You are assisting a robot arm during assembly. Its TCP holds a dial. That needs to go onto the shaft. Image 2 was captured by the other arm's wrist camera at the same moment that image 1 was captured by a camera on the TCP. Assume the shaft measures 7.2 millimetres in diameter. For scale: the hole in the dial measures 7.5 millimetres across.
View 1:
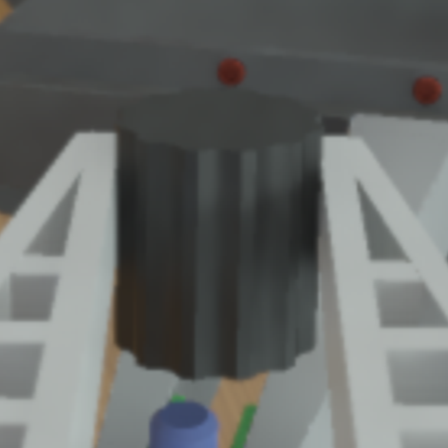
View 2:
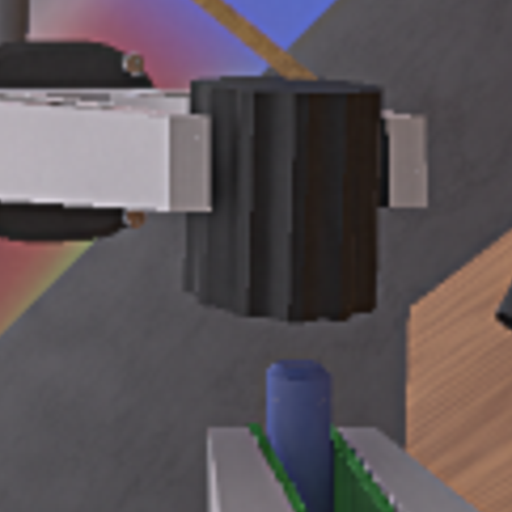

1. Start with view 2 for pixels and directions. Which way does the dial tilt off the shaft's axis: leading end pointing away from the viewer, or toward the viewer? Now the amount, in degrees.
away, 6 degrees

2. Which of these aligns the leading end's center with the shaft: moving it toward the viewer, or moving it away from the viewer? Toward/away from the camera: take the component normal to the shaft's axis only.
away

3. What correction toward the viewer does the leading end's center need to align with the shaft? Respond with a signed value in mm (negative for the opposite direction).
-3.2

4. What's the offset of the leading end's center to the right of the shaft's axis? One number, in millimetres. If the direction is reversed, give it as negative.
-2.0

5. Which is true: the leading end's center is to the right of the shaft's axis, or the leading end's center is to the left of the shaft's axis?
left

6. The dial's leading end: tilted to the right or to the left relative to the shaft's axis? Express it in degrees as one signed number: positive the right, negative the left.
-3
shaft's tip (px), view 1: (184, 414)
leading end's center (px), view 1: (215, 335)
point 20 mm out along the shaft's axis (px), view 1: (186, 243)
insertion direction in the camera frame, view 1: [-0.02, 0.94, 0.33]
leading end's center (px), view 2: (279, 294)
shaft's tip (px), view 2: (298, 363)
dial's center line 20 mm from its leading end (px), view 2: (284, 115)
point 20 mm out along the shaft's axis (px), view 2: (295, 186)
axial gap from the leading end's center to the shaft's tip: 8.2 mm
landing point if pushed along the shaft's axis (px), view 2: (280, 369)
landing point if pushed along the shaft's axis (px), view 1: (213, 402)
